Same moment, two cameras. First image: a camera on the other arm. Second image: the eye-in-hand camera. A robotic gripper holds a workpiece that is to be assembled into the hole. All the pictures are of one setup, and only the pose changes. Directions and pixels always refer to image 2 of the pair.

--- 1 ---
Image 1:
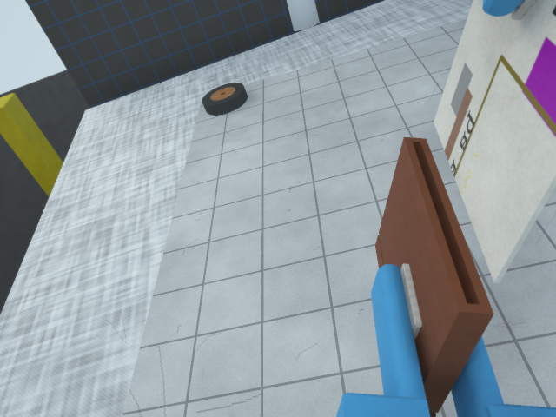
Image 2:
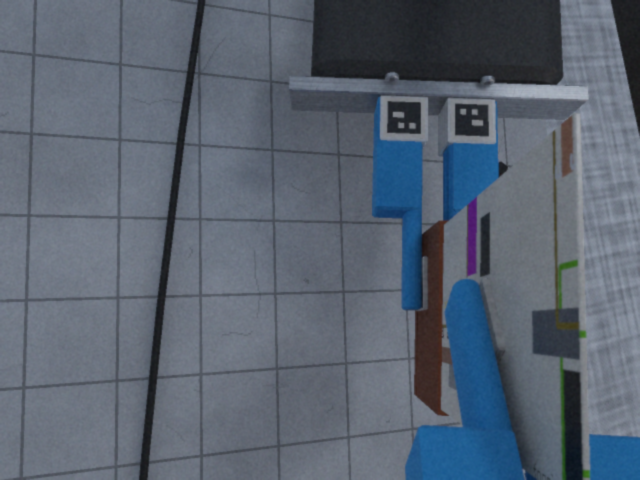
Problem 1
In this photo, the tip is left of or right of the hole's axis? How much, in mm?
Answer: left, 3 mm

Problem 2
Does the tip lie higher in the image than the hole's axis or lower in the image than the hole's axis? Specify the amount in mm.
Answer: 0 mm

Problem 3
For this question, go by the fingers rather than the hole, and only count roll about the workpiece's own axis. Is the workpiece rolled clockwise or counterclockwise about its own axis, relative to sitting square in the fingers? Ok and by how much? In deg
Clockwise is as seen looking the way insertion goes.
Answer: 0°

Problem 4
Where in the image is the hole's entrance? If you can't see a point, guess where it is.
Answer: (448, 315)

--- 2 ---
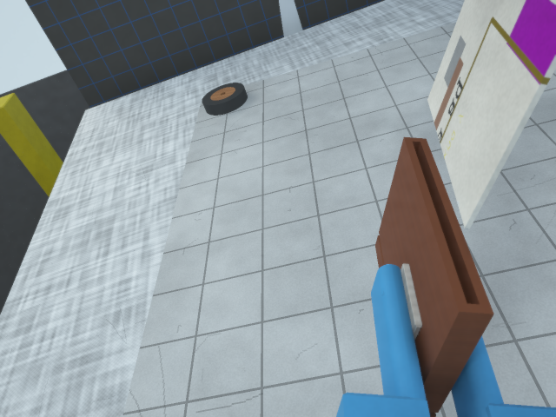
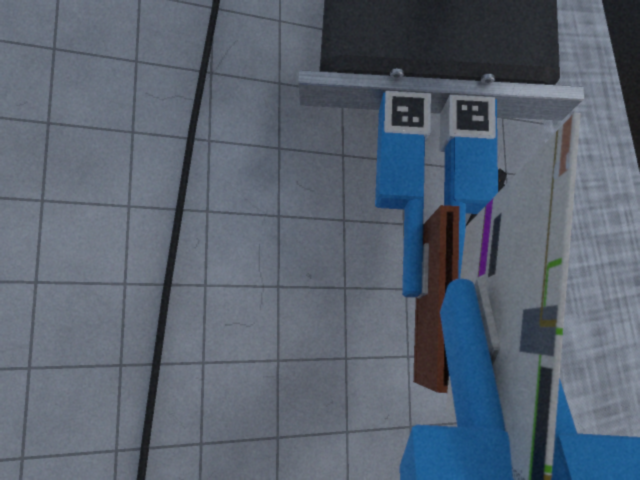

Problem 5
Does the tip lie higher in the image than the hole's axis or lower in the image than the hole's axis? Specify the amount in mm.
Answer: lower, 7 mm

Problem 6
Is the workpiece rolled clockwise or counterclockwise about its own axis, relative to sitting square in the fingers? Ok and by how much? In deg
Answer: clockwise, 6°

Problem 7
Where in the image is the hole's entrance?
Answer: (448, 296)

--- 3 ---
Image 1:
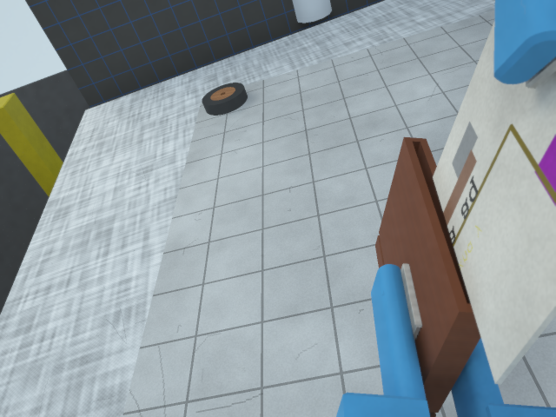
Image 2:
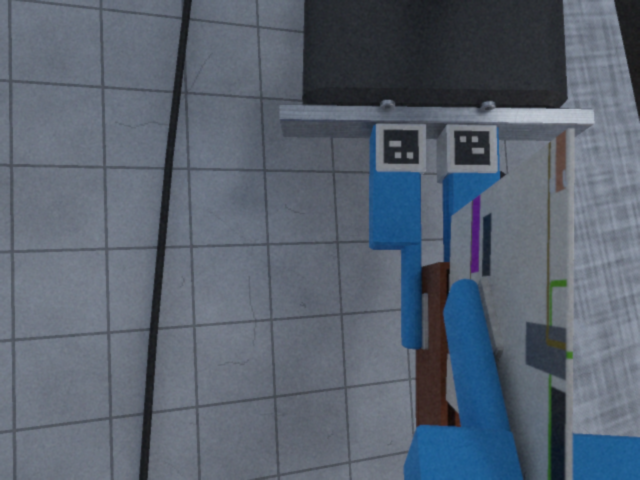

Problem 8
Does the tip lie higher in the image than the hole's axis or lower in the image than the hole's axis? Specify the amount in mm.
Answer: higher, 16 mm

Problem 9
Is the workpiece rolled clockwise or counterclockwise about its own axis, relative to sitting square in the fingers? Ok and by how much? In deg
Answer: 0°

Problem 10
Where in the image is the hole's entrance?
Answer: (450, 362)

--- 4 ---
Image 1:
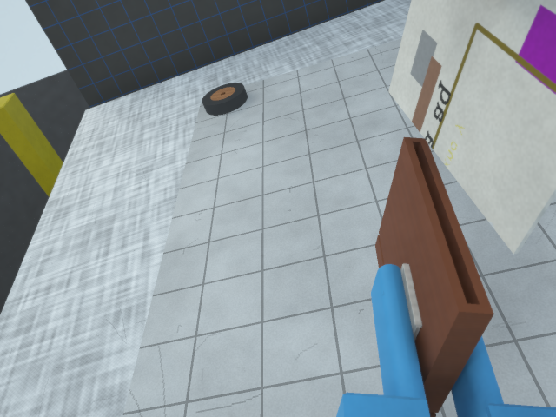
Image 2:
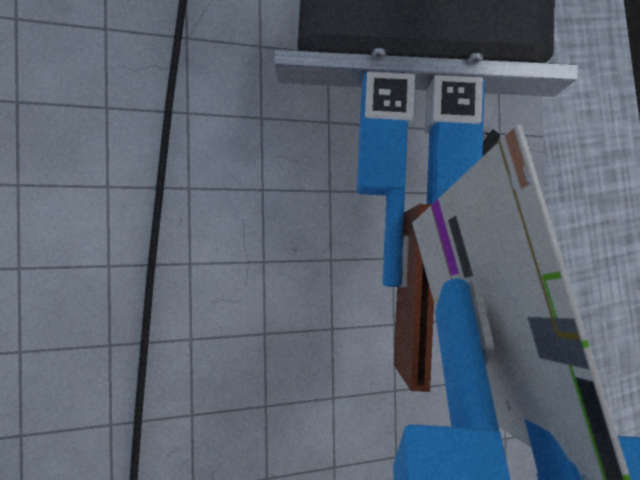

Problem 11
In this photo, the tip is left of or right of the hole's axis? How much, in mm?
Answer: right, 2 mm

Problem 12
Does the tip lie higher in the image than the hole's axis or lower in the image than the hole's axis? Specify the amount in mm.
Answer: lower, 3 mm

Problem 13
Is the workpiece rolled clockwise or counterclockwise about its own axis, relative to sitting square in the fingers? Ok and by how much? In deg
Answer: counterclockwise, 17°

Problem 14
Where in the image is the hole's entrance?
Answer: (424, 297)

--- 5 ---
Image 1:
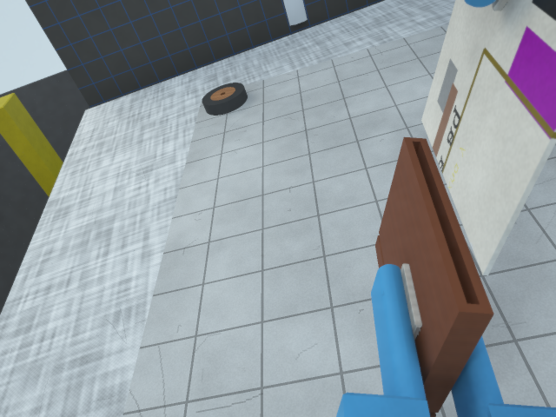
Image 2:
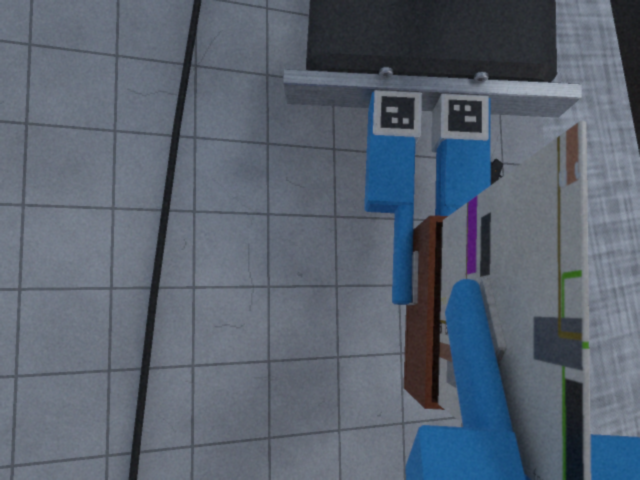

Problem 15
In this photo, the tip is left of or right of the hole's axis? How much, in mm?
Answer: 0 mm

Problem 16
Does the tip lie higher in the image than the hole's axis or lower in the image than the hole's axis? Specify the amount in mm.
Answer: 0 mm

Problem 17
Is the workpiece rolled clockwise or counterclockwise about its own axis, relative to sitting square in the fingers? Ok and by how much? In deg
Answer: 0°

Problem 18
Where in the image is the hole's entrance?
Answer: (437, 310)
